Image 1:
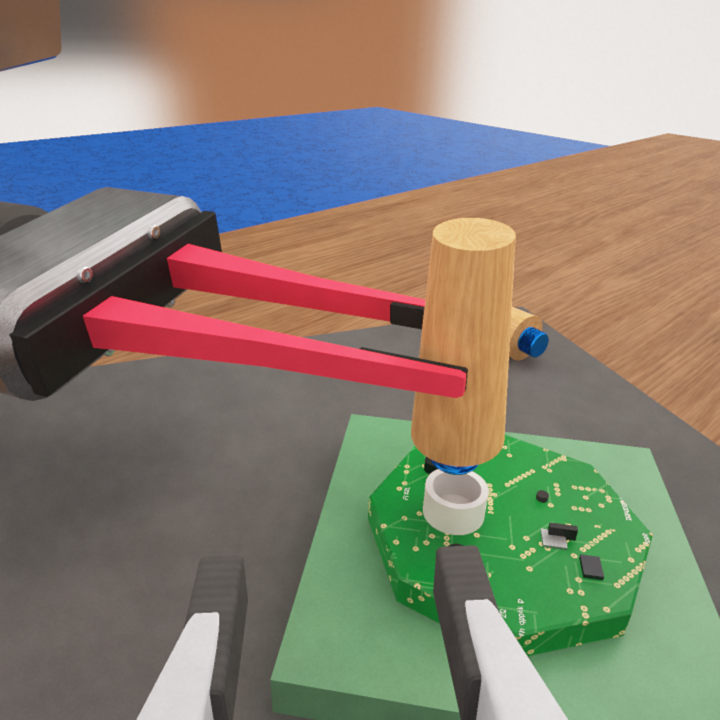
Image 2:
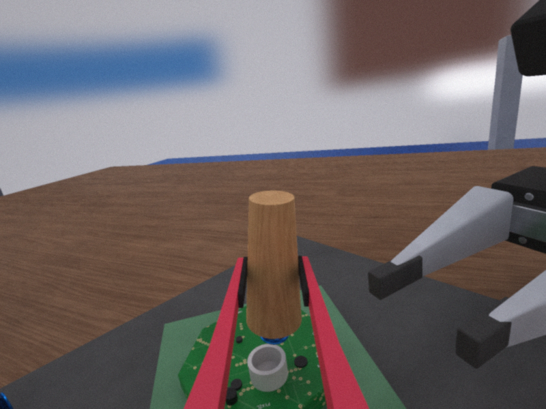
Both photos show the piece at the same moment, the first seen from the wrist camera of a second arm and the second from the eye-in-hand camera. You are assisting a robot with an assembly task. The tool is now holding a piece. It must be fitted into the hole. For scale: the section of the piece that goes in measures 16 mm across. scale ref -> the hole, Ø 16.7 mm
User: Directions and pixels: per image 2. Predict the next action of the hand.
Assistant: Swing the piece's top 6.0° left, pivoting on its bottom. Move the piece 6 mm left and 2 mm away from the camera. Then slide it straight in.
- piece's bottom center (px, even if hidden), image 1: (455, 458)
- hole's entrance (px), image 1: (456, 487)
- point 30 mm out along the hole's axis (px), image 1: (467, 414)
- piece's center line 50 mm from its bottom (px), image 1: (466, 324)
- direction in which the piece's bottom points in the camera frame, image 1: [0.03, 0.82, 0.57]
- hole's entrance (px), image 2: (266, 358)
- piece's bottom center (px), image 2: (274, 334)
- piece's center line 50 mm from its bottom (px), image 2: (272, 250)
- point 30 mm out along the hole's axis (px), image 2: (258, 313)
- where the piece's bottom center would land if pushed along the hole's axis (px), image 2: (278, 358)
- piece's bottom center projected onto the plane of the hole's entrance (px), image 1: (449, 498)
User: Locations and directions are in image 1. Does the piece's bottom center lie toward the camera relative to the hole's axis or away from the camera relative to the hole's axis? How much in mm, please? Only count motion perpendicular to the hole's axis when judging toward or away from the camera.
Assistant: toward, 6 mm
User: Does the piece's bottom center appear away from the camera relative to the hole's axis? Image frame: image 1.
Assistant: no
